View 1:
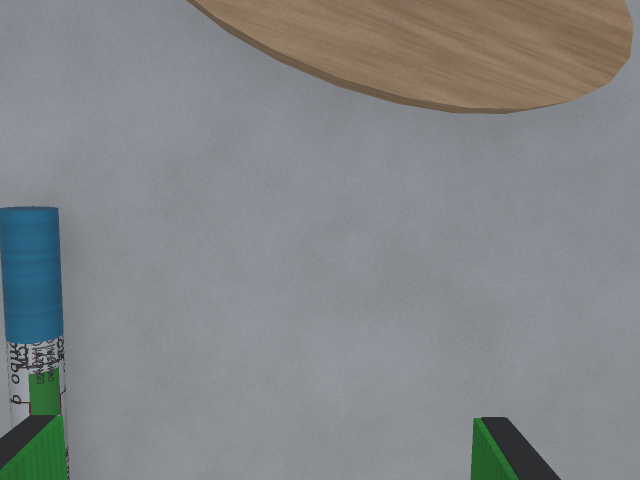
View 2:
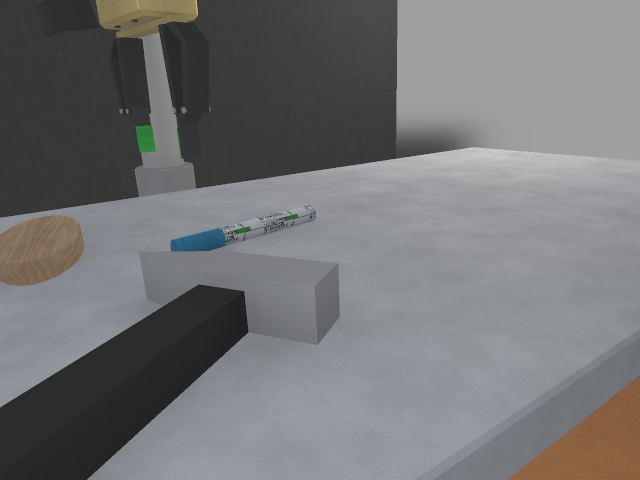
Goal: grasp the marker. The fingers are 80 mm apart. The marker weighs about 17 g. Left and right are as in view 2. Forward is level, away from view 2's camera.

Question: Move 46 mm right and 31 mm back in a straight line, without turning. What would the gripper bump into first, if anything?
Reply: Nothing
